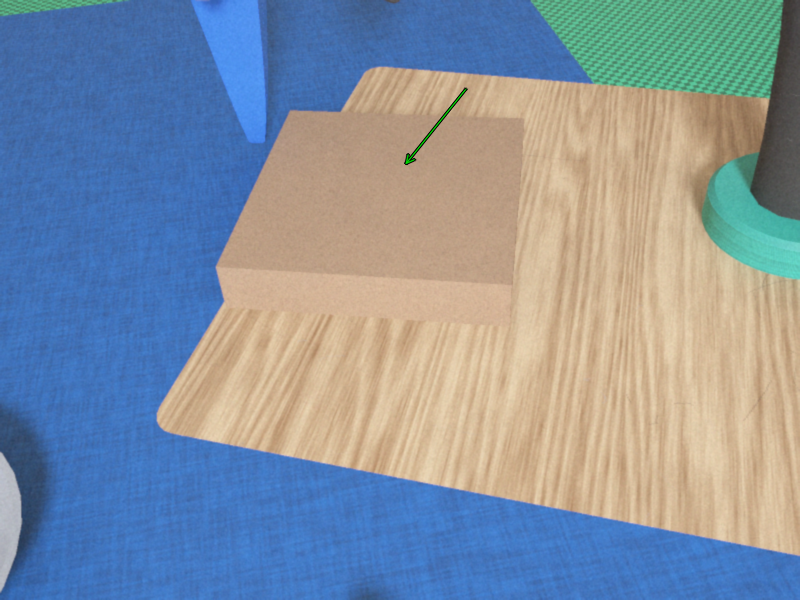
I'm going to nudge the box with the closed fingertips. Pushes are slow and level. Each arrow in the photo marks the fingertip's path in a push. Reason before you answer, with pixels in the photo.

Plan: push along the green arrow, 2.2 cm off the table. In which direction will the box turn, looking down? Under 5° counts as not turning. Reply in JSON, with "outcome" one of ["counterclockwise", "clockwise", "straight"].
Center of mass: (386, 205)
Path: (465, 89) to (406, 163)
Looking along the push, its line passes 0.2 cm right of the center of mass.
That leaves almost no lever to turn it.
Answer: {"outcome": "straight"}
